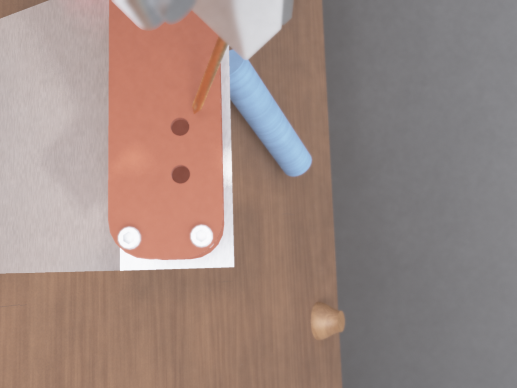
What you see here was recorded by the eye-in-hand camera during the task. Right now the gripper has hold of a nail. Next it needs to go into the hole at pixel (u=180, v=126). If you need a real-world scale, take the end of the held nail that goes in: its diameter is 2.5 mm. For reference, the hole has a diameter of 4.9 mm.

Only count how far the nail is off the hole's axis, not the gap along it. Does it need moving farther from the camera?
No.

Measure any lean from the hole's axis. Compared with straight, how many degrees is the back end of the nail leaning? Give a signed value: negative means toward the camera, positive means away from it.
+8.2°

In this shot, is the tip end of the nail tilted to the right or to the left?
It's tilted to the left.

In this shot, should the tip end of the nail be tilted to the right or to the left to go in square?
It should be tilted to the right.

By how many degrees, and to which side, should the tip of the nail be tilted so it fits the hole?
17.6° to the right

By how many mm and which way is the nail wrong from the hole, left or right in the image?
5 mm right
